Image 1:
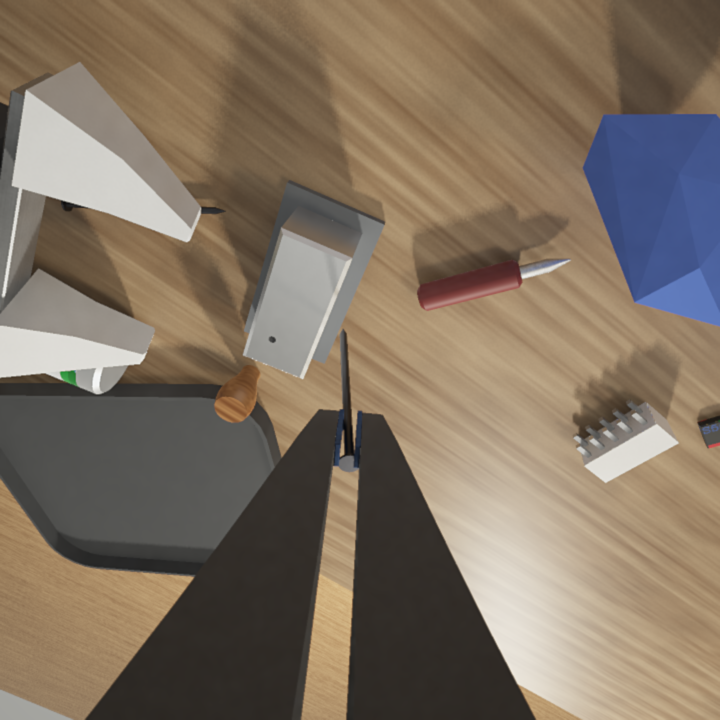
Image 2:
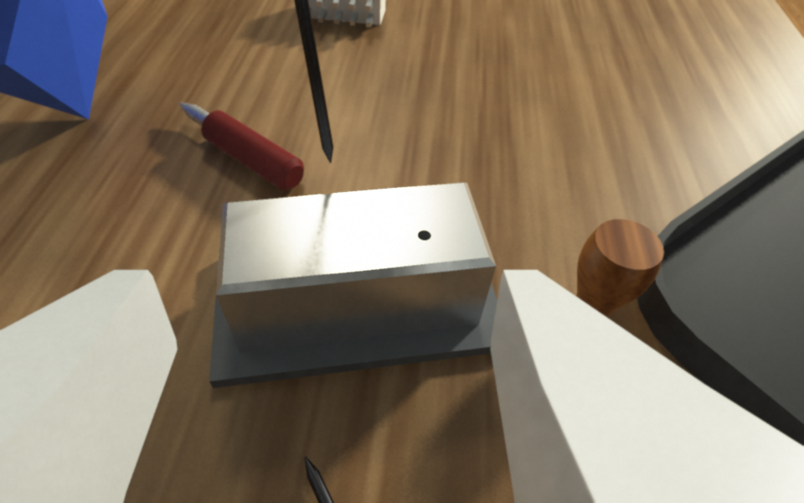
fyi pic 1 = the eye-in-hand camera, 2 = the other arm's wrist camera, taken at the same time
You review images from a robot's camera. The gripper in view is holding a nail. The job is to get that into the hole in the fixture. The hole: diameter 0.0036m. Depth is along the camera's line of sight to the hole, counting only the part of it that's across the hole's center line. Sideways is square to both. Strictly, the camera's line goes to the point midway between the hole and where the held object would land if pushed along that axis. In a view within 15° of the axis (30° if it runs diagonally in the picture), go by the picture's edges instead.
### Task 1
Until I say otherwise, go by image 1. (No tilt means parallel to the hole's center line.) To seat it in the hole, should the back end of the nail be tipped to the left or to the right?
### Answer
left
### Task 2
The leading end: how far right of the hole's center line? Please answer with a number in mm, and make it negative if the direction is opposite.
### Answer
26.1
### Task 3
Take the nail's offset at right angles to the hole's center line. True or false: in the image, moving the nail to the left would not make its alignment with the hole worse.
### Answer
True
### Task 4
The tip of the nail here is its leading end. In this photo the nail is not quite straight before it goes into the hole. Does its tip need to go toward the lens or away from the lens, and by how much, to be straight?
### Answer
Toward the lens, 5°
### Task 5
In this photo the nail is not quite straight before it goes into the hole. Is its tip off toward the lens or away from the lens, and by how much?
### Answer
Away from the lens, 5°
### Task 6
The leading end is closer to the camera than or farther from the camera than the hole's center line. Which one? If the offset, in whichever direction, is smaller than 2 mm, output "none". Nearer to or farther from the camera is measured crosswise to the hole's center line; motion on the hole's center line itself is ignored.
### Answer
closer
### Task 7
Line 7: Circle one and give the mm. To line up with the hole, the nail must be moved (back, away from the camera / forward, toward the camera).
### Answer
Back, away from the camera, 22.7 mm
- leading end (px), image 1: (343, 328)
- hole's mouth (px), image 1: (272, 339)
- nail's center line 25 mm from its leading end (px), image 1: (344, 362)
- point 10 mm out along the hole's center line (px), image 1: (265, 351)
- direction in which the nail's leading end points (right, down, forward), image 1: [-0.05, -0.56, 0.82]
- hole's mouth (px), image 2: (424, 235)
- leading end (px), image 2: (330, 162)
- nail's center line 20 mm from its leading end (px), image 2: (318, 93)
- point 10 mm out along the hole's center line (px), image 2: (427, 207)
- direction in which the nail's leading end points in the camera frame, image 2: [0.08, 0.75, 0.65]
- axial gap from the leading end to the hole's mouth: 2.9 mm
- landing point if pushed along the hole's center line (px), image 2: (331, 170)
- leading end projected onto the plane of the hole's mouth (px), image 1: (344, 325)
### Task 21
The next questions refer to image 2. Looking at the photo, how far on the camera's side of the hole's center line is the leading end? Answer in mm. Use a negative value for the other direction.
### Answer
-24.1
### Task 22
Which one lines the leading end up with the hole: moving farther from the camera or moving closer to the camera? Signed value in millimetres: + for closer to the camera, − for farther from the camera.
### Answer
24.1
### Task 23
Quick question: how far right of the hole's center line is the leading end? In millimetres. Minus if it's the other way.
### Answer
-24.8
